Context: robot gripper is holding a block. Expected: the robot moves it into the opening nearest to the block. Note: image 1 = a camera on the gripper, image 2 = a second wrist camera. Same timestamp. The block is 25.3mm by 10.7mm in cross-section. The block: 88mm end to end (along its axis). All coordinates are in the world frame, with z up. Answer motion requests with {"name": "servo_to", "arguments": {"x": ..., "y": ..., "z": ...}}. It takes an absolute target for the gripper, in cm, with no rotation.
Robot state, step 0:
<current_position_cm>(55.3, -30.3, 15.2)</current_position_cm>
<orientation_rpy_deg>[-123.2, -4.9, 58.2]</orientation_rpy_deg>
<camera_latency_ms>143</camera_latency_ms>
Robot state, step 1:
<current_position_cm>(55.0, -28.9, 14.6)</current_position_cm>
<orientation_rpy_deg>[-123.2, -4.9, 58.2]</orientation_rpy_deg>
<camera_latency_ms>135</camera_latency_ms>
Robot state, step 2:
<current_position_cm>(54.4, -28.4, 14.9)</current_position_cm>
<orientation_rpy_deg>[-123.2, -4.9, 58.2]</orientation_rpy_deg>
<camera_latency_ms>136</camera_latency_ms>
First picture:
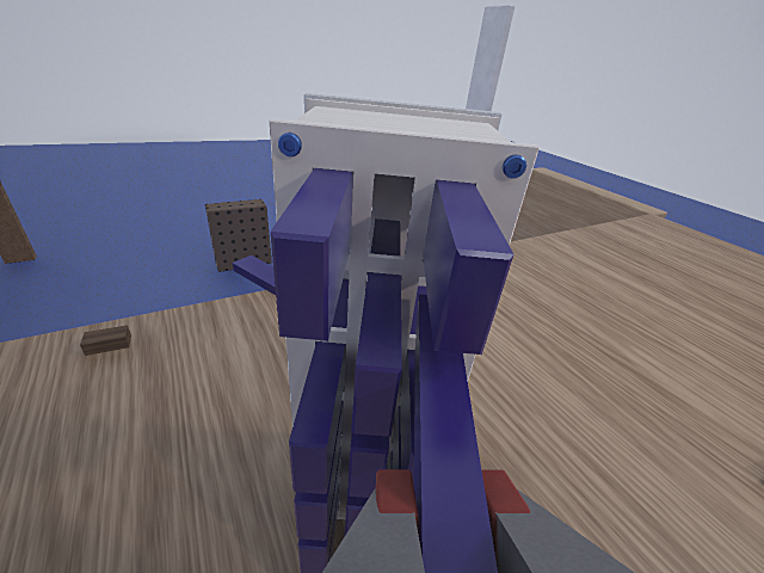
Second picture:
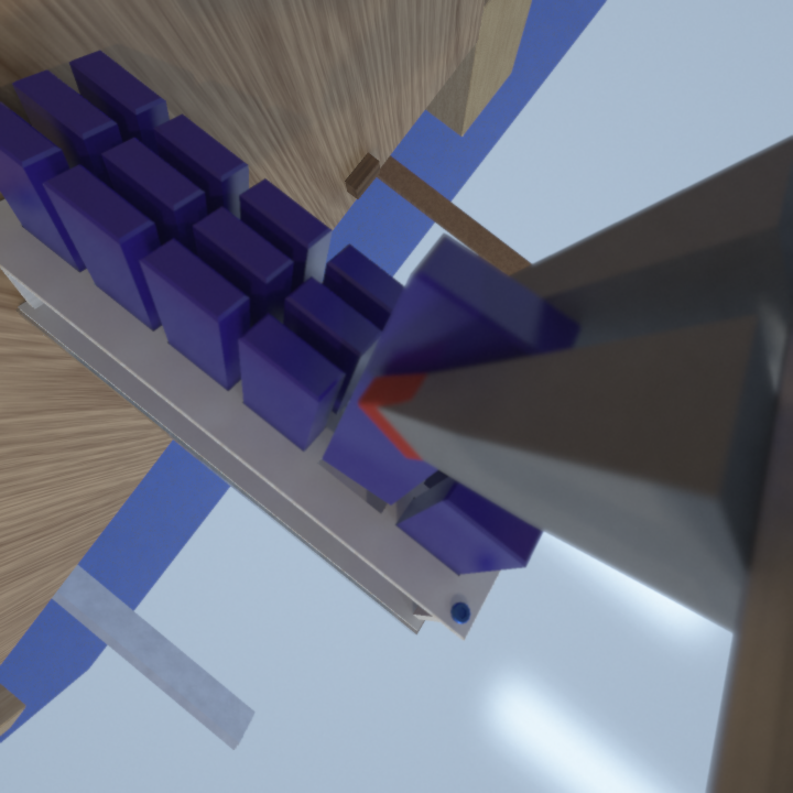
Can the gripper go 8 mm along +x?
{"name": "servo_to", "arguments": {"x": 55.2, "y": -28.4, "z": 14.9}}
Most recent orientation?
[-123.2, -4.9, 58.2]
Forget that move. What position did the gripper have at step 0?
(55.3, -30.3, 15.2)
